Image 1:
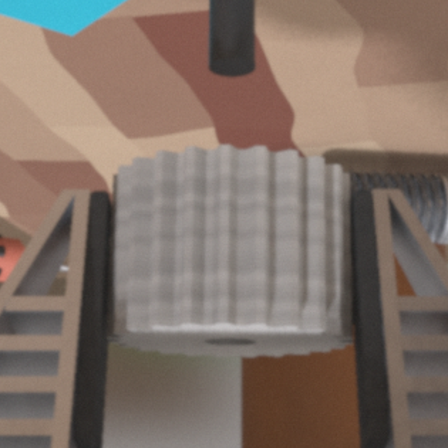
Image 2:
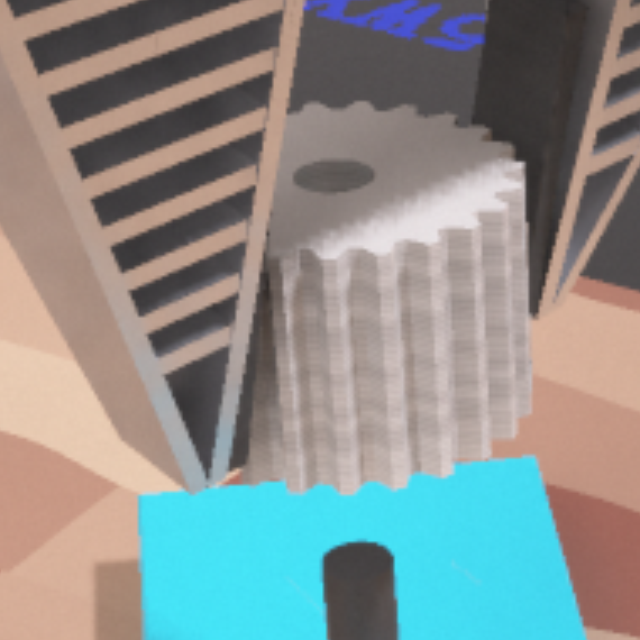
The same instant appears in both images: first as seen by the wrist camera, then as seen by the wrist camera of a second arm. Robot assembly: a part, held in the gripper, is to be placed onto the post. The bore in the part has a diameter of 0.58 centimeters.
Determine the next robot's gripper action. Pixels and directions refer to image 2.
It's lined up and straight, so guide it straight on.
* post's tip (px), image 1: (232,67)
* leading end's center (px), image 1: (231,181)
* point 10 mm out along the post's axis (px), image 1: (232,147)
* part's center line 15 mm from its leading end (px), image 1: (230,310)
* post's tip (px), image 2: (357,560)
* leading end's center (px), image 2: (350,402)
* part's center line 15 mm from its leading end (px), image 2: (337,220)
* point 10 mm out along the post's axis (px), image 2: (348,450)
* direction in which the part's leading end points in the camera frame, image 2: [-0.02, 0.86, 0.51]
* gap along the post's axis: 14.4 mm
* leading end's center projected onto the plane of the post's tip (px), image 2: (362,563)
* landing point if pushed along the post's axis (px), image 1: (231,66)
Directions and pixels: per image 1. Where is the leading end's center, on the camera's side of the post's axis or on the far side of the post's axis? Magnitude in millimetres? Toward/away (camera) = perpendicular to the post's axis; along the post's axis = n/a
camera's side, 0.6 mm
